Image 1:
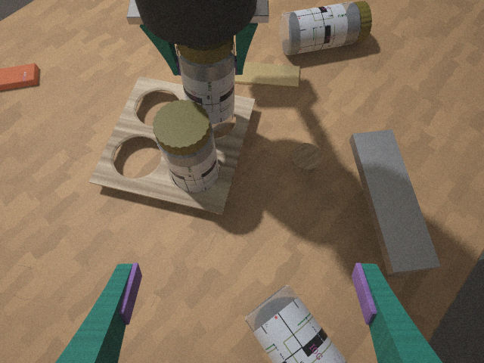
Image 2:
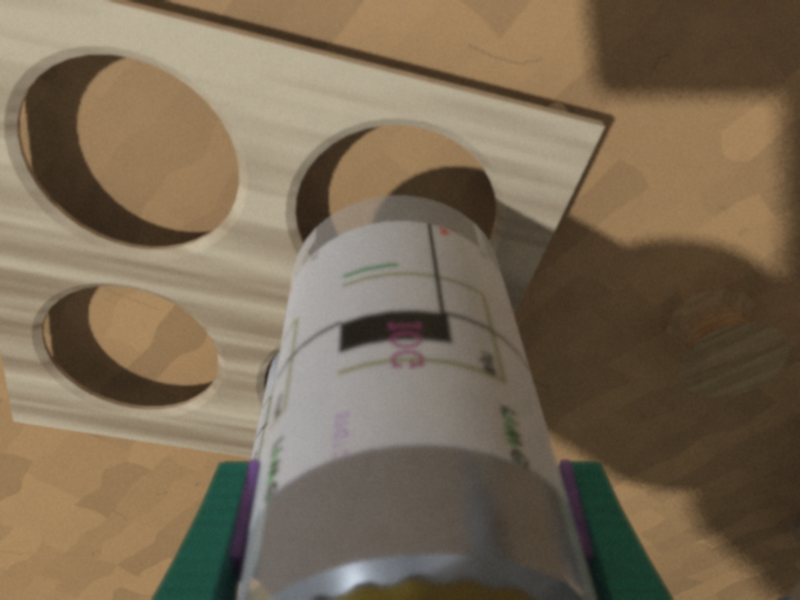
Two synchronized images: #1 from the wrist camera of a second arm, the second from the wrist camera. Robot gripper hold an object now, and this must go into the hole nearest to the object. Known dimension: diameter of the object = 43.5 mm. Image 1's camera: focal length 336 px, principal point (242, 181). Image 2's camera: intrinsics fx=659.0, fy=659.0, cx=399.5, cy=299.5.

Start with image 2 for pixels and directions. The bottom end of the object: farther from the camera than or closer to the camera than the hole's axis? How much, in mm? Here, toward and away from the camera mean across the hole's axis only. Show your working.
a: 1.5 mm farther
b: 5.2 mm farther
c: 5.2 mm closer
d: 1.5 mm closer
Image 2: leading end at (396, 283), hole at (396, 222)
Image 1: leading end at (211, 113), hole at (213, 118)
Let g be the gap along the axis, d the offset away from image 2's camera, and s the offset to the right in image 2
s ≈ 0.1 mm
In image 2 it looks 12.8 mm out along the axis: 0.54 g + 0.84 d = 12.8
In image 1 it looks 4.7 mm out along the axis: 0.57 g - 0.81 d - 0.14 s = 4.7
Solving: g = 15.6 mm, d = 5.2 mm
Answer: b

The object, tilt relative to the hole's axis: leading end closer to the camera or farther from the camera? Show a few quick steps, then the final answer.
Leading end at (396, 283)
50 mm back along its center line: (407, 470)
If it were straight, that would be at (394, 482)
The difference has a component of 11.4 px closer to the camera
At about 3.94 px/mm, that's 11.4 / 3.94 = 2.9 mm
Its rear end leans asin(2.9 / 50) = 3° that way, so its leading end points farther from the camera
Answer: farther

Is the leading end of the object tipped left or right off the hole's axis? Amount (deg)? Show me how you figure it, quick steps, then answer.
Leading end at (396, 283)
50 mm back along its center line: (407, 470)
If it were straight, that would be at (394, 482)
The difference has a component of 12.5 px right
At about 6.54 px/mm, that's 12.5 / 6.54 = 1.9 mm
Its rear end leans asin(1.9 / 50) = 2° that way, so its leading end points left
Answer: left, 2°
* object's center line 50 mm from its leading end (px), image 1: (208, 74)
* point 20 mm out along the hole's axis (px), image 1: (211, 106)
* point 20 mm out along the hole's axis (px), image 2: (395, 276)
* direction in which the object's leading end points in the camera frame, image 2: [-0.04, -0.59, 0.81]
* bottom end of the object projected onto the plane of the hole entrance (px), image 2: (396, 241)
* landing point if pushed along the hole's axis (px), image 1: (212, 122)
